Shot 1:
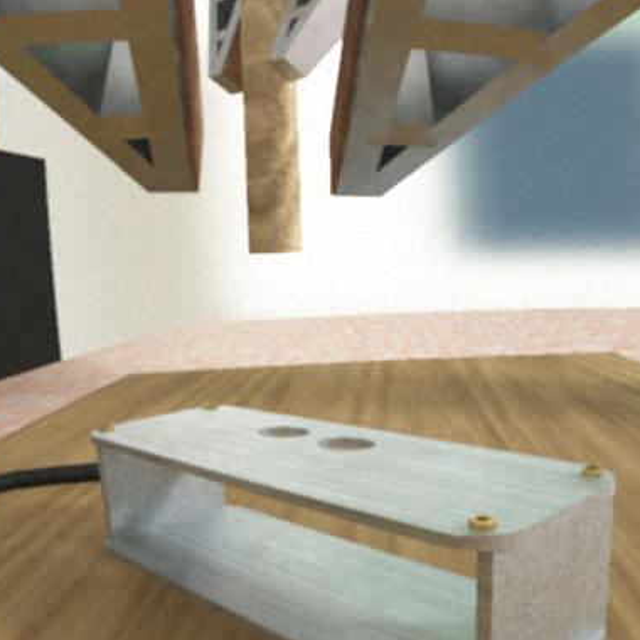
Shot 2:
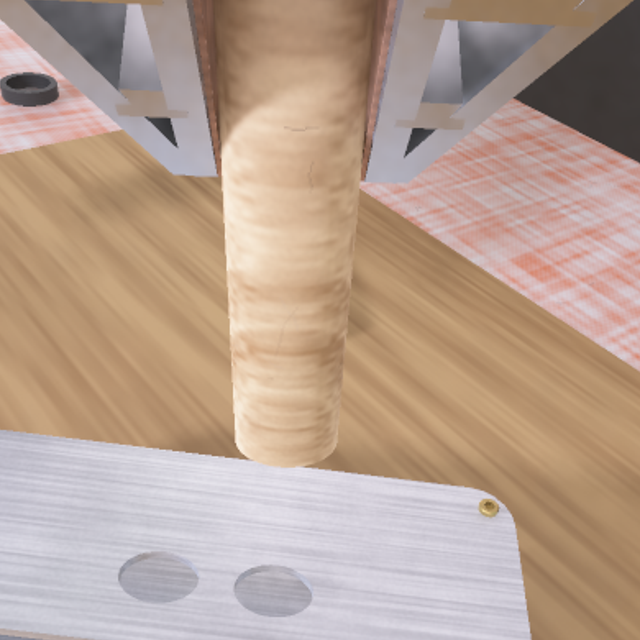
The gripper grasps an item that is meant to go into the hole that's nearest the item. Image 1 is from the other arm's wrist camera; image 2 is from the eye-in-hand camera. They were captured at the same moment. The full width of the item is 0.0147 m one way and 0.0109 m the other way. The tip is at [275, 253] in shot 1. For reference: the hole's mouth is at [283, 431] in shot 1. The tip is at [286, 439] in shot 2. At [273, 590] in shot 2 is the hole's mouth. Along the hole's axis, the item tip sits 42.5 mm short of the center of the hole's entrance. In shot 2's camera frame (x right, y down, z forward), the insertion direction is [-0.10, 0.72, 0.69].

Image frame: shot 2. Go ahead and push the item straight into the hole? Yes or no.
No. Tilt the item's back end 2.7° right, pivoting on its tip. Roll it 5.9° clockwise, as seen from its back end. Move the item 1.4 mm farther from the camera. Then guide it straight in.
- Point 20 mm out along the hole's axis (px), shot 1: [277, 349]
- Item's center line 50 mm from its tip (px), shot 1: [268, 45]
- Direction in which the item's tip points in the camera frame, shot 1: [0.03, 0.97, 0.25]
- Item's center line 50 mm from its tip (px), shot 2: [293, 83]
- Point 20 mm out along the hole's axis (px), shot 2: [279, 525]
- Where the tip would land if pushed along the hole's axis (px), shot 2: [272, 596]
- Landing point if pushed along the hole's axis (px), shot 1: [287, 430]
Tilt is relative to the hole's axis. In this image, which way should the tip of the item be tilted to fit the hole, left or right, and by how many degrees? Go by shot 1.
Right, 1.8 degrees
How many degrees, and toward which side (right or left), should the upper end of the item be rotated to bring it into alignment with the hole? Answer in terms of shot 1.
1.8° to the left
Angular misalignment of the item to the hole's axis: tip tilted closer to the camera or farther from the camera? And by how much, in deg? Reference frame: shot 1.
Farther, 2.0°
